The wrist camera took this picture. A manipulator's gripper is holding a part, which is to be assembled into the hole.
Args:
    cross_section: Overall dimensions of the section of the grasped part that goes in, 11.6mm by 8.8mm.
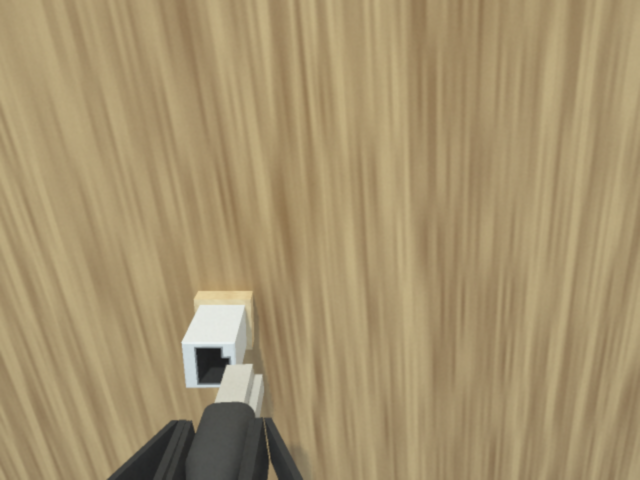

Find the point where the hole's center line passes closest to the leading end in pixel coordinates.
[198, 397]
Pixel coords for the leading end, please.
[242, 382]
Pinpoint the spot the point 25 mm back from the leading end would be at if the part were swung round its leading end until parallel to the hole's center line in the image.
[225, 463]
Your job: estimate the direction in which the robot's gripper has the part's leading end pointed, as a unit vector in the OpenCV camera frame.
[-0.01, -0.33, 0.94]
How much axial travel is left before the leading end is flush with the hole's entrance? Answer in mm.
14 mm
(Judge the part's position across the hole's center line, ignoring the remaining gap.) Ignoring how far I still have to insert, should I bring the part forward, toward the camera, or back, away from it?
I should bring it back.
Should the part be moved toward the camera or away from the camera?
away from the camera
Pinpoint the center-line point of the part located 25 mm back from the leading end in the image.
[221, 463]
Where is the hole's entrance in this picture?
[209, 366]
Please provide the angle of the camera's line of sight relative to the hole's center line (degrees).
38 degrees
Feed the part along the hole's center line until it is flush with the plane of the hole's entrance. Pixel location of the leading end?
[248, 352]
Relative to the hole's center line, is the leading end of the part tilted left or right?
Right
